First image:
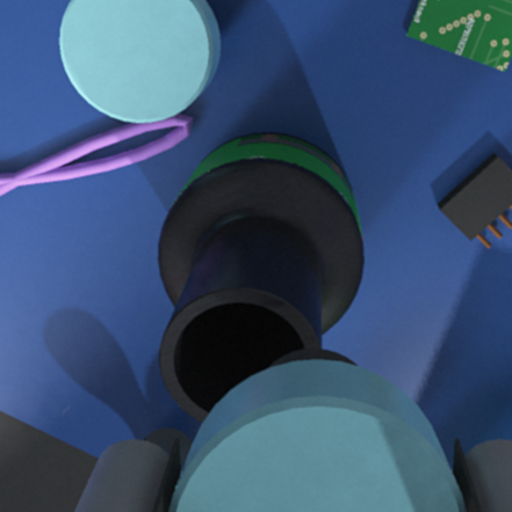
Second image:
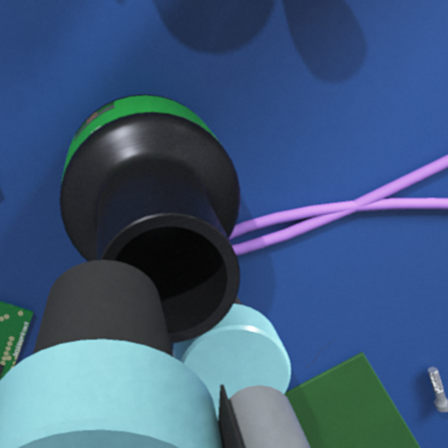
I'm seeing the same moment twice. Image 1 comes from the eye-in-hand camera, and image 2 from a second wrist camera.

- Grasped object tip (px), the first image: (314, 410)
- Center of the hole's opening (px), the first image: (240, 363)
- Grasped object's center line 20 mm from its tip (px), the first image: (315, 457)
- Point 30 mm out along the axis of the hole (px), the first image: (222, 454)
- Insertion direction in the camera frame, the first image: [0.00, -0.27, 0.96]
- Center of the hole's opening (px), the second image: (168, 281)
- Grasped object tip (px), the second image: (103, 305)
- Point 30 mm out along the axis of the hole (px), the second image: (185, 351)
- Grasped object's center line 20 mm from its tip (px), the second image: (102, 376)
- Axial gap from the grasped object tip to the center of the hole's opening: 14.8 mm
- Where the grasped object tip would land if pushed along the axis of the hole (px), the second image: (103, 274)
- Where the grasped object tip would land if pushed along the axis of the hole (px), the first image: (314, 370)

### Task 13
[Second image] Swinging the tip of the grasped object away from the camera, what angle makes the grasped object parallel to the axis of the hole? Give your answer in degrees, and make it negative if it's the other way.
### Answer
12

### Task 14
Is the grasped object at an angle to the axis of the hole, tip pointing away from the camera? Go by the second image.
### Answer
No

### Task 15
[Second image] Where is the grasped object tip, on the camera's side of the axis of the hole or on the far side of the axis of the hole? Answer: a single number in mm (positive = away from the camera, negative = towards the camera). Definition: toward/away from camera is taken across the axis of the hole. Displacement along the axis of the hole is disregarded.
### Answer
-3.7

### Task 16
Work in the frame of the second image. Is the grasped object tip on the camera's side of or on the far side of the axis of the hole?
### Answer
Camera's side

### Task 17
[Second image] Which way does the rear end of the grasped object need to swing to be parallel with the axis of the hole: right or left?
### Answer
Right

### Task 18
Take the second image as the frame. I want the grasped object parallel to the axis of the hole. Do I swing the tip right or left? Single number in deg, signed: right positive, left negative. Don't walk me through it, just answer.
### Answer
-2

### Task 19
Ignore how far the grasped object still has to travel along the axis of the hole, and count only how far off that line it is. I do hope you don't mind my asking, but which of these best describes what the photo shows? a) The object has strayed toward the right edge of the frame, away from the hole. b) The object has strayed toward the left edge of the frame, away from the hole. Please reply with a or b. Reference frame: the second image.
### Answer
b

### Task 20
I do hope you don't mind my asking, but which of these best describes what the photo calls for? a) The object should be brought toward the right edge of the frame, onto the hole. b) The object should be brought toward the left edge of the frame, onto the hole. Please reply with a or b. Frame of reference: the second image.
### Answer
a
